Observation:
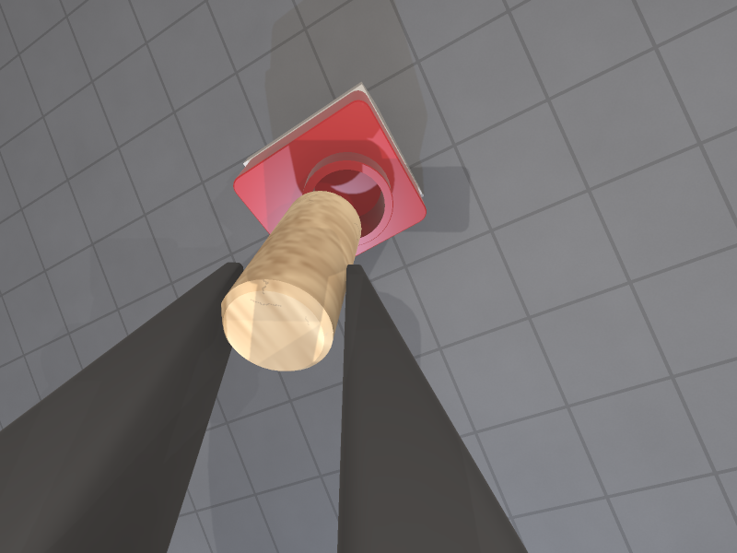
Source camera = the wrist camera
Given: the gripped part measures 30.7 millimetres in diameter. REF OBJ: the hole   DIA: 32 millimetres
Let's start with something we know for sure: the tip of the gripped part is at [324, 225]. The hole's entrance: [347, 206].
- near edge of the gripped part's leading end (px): [326, 194]
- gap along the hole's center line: 10.6 mm
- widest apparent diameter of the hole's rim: 75 px
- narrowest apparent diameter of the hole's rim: 70 px
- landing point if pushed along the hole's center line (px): [326, 214]
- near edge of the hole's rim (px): [351, 169]
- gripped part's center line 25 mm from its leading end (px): [310, 254]

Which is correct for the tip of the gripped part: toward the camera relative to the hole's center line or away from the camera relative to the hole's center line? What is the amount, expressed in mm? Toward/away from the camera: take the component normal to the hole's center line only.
away, 4.8 mm

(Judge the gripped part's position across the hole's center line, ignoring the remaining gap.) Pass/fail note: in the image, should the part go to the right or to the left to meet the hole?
To the right
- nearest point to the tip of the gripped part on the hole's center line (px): [347, 216]
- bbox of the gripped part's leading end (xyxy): [292, 194, 356, 254]
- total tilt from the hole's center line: 8 degrees
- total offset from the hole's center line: 10.0 mm
